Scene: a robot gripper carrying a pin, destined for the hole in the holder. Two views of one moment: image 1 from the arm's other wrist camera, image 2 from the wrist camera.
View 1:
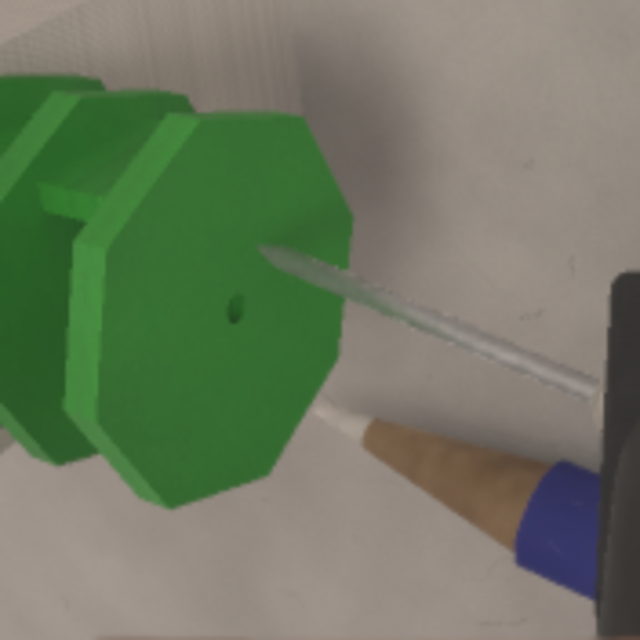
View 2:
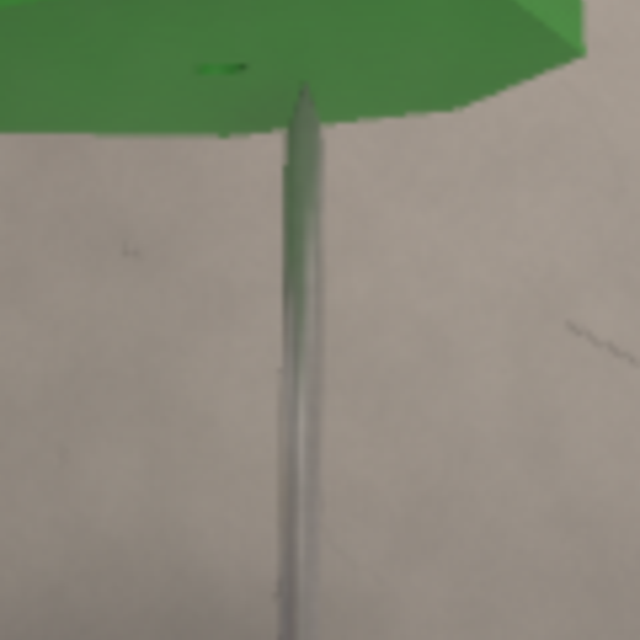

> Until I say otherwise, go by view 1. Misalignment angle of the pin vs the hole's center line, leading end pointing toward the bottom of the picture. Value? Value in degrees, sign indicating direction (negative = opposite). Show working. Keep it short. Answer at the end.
Leading end at (257, 246)
30 mm back along its center line: (506, 354)
If it were straight, that would be at (532, 314)
The difference has a component of 45.1 px toward the bottom of the picture
At about 11.96 px/mm, that's 45.1 / 11.96 = 3.8 mm
Its back end leans asin(3.8 / 30) = 7° that way, so its leading end points toward the top of the picture
Answer: -7

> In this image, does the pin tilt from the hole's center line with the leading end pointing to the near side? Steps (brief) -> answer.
If it were straight, the pin would be seen about 53° from end-on
It's seen about 49° from end-on
Its back end leans 53 - 49 = 4° to the near side, so its leading end points to the far side
Answer: no
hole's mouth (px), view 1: (236, 308)
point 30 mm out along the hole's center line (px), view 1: (510, 383)
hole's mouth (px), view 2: (220, 68)
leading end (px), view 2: (305, 84)
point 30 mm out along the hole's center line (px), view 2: (246, 627)
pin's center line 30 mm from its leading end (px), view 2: (299, 621)
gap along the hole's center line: 0.2 mm
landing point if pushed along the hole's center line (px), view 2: (305, 81)
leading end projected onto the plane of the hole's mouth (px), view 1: (255, 246)
